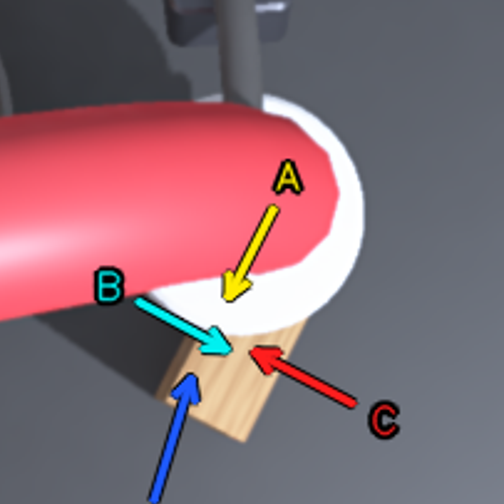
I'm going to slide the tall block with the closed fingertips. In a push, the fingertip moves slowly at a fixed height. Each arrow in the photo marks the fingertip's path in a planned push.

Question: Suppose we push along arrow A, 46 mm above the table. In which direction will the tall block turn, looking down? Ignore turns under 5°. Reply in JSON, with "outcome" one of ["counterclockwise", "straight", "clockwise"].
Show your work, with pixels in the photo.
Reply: The push goes from [273, 209] to [228, 296].
In the photo, it goes mostly down.
The center of mass is at [228, 357].
The push's line passes left of the center of mass.
Pushing down, left of the center of mass, turns it counterclockwise.
Answer: {"outcome": "counterclockwise"}
